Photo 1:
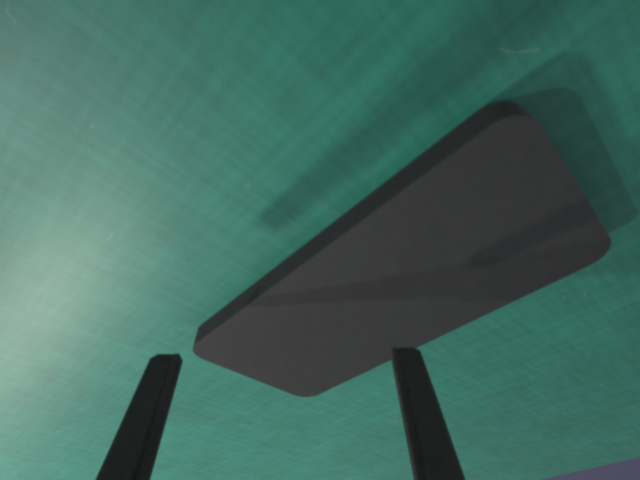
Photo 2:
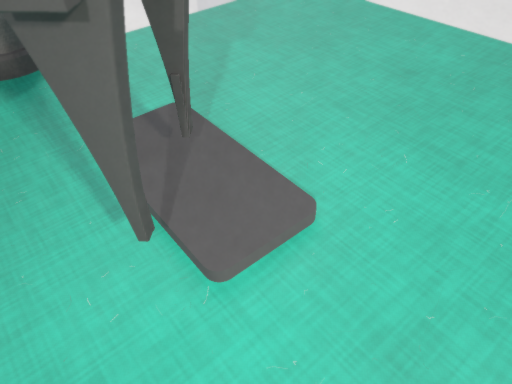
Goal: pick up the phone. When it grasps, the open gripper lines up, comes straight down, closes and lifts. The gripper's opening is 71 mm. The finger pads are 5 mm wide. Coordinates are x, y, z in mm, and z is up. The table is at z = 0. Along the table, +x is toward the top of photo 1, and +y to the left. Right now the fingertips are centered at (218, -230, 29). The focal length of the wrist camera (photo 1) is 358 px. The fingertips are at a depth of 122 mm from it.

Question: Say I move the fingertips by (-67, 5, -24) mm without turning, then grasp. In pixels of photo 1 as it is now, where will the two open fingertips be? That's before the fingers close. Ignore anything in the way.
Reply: (218, 382) and (356, 378)

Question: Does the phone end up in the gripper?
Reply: No.

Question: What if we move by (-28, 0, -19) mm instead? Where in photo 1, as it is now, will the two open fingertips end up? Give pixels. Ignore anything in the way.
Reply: (210, 350) and (374, 346)

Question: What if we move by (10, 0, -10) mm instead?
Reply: (181, 314) and (389, 309)

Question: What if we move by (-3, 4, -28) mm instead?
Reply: (191, 297) and (367, 292)
